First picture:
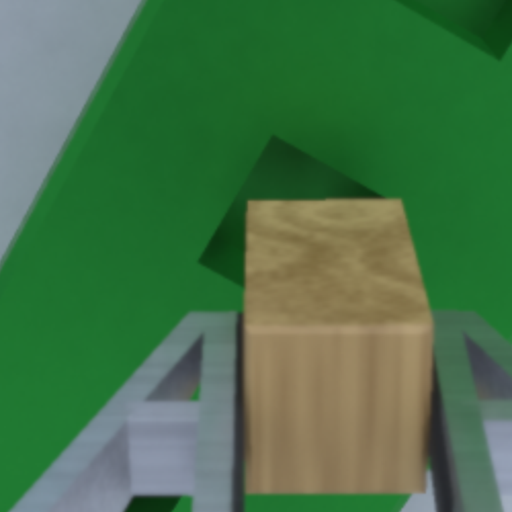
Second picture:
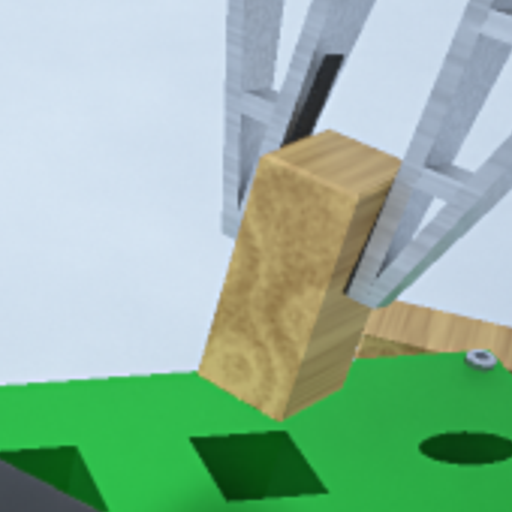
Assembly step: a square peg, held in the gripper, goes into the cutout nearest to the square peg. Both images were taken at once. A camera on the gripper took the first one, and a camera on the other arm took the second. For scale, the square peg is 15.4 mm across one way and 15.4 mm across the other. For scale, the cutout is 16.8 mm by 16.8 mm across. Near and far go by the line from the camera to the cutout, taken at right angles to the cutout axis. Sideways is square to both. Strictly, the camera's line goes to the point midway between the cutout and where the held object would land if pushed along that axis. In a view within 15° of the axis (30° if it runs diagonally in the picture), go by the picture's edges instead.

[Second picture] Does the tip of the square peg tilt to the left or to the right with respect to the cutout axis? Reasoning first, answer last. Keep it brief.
Tip at (268, 383)
30 mm back along its center line: (328, 203)
If it were straight, that would be at (321, 204)
The difference has a component of 6.6 px to the right
At about 7.6 px/mm, that's 6.6 / 7.6 = 0.9 mm
Its back end leans asin(0.9 / 30) = 2° that way, so its tip points to the left
Answer: left
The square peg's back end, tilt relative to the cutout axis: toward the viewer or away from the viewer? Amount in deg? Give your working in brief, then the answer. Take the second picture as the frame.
Tip at (268, 383)
30 mm back along its center line: (328, 203)
If it were straight, that would be at (321, 204)
The difference has a component of 2.0 px away from the viewer
At about 3.26 px/mm, that's 2.0 / 3.26 = 0.6 mm
Its back end leans asin(0.6 / 30) = 1° that way, so its tip points toward the viewer
Answer: 1° away
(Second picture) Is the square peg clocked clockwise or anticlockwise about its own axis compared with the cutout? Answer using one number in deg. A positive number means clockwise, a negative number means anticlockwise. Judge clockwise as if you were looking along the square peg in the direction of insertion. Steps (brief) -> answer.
Across its tip, its midline runs from (230, 362) to (307, 405)
Matched to the cutout, that would run from (250, 357) to (287, 410)
So it's rolled about 30° anticlockwise
Answer: -30
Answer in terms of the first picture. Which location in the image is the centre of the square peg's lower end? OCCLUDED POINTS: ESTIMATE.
(322, 270)
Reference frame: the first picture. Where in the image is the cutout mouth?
(299, 235)
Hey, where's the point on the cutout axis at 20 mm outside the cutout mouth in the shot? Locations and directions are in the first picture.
(306, 290)
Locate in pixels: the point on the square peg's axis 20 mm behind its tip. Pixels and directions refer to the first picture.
(329, 341)
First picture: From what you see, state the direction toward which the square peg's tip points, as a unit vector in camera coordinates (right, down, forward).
[0.07, -0.41, 0.91]
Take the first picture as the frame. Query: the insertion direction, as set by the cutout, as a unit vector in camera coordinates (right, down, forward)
[0.06, -0.38, 0.92]
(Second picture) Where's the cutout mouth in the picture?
(257, 464)
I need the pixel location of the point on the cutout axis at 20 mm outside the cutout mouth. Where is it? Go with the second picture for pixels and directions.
(289, 359)
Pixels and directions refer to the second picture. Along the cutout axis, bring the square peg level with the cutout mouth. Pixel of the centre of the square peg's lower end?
(245, 460)
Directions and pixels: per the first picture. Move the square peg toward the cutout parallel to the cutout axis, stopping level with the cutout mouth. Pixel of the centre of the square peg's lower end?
(316, 231)
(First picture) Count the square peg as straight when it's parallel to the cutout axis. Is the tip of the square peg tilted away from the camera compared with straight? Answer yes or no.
no
